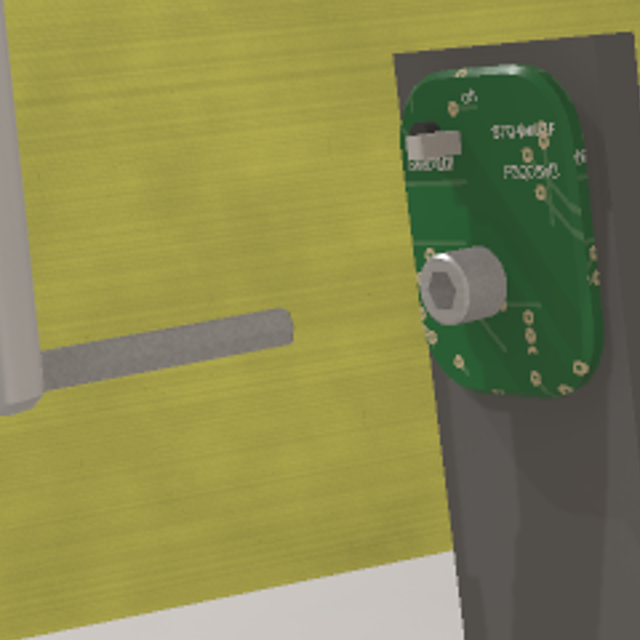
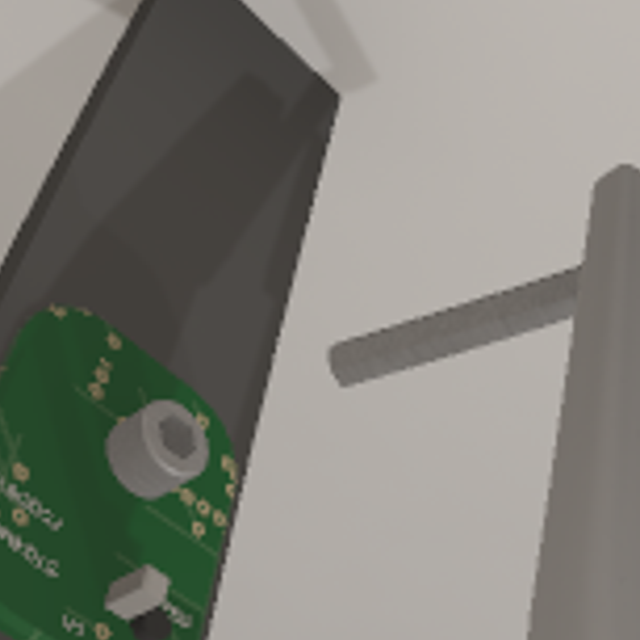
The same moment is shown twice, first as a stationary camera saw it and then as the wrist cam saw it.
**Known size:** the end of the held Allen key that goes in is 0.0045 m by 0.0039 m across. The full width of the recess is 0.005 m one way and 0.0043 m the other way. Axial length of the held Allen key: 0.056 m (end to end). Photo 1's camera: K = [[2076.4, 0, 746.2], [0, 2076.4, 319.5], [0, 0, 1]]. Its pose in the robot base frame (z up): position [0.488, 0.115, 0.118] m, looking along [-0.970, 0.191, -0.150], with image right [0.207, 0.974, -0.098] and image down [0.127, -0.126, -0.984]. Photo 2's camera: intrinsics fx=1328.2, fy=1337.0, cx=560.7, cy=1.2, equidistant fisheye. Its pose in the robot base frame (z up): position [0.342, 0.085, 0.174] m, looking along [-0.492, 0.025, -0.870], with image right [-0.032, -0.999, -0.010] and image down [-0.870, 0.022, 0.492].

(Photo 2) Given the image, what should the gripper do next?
Swing the held Allen key's back end 14° toward the top of the picture and 9° to the near side, pivoting on its tip. Move the held Allen key 2.3 mm toward the top of the picture and 2.0 mm to the near side. Then guide it straight in.
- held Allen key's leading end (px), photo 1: (287, 325)
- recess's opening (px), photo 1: (442, 290)
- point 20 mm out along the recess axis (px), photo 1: (305, 320)
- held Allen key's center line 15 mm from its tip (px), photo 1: (154, 350)
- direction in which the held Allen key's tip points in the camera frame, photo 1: [0.83, -0.17, 0.54]
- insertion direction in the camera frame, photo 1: [0.64, -0.18, 0.75]
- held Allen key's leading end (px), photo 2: (338, 365)
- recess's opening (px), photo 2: (177, 436)
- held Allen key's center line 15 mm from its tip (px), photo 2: (483, 321)
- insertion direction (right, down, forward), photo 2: [-0.77, 0.55, 0.32]
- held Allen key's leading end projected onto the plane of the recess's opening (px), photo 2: (201, 449)
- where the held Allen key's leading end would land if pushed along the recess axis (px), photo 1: (425, 294)
